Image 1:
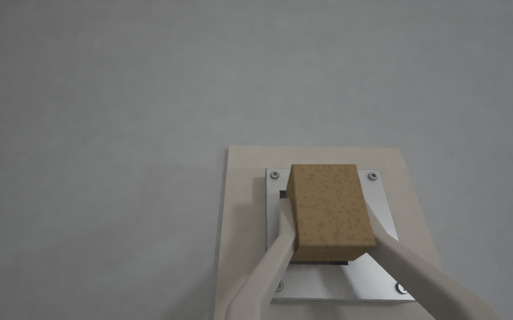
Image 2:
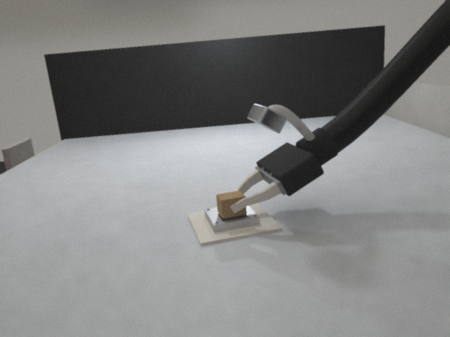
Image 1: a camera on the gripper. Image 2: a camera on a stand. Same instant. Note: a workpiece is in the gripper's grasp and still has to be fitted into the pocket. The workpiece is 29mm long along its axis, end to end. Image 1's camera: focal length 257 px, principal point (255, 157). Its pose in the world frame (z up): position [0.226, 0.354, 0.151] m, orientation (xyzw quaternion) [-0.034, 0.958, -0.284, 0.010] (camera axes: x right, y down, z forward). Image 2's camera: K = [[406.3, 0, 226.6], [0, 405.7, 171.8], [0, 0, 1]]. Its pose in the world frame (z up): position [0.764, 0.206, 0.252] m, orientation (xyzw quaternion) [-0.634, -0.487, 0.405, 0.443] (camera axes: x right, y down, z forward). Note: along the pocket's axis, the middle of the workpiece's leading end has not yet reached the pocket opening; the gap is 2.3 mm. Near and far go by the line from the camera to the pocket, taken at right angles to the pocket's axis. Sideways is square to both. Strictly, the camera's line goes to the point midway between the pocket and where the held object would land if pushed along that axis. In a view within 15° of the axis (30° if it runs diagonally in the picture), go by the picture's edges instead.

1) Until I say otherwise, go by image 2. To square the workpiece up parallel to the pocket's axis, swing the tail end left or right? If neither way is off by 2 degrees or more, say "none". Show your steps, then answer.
Leading end at (232, 213)
20 mm back along its center line: (231, 201)
If it were straight, that would be at (231, 201)
The difference has a component of 0.0 px right
At about 0.66 px/mm, that's 0.0 / 0.66 = 0.0 mm
Its tail end leans asin(0.0 / 20) = 0° that way
=> none
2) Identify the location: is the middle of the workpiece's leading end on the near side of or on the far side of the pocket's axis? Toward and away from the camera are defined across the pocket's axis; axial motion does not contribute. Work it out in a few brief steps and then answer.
Image 2: leading end at (232, 213), pocket at (232, 215)
Image 1: leading end at (316, 223), pocket at (311, 224)
Let g be the gap along the axis, d the offset away from image 2's camera, and s the offset to the right in image 2
s ≈ -0.6 mm
In image 2 it looks 3.1 mm out along the axis: 0.93 g + 0.38 d = 3.1
In image 1 it looks 2.1 mm across the axis (right is positive): 0.94 d + 0.33 s = 2.1
Solving: g = 2.3 mm, d = 2.4 mm
=> Far side
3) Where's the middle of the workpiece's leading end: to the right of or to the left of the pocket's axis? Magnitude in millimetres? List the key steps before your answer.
Leading end at (232, 213), pocket at (232, 215)
Gap along the axis ≈ 2.3 mm
Pushed straight in, it lands at (232, 214)
Its miss has a component of 0.4 px left
Scale that way ≈ 0.66 px/mm
Offset = 0.4 / 0.66 = 0.6 mm
=> Left, 0.6 mm
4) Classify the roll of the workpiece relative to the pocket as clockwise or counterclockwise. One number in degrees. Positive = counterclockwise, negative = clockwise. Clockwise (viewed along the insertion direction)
1
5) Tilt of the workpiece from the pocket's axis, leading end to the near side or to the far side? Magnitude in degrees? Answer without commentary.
0 degrees
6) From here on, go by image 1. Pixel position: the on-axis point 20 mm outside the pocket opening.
(318, 210)
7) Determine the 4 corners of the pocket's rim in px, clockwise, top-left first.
(279, 190), (335, 191), (348, 265), (282, 264)
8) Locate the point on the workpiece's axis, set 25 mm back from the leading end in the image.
(328, 204)
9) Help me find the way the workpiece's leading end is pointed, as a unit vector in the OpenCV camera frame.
[0.00, 0.55, 0.84]
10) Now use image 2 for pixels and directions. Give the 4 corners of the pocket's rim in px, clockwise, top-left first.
(217, 213), (242, 209), (248, 216), (222, 221)
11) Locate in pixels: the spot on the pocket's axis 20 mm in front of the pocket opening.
(231, 203)
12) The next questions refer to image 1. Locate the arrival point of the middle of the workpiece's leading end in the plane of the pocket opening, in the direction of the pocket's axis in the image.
(315, 224)
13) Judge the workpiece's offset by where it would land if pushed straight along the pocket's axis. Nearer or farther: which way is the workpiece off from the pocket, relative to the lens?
Farther
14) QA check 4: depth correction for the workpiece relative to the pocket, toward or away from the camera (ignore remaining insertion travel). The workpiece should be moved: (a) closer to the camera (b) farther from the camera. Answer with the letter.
a
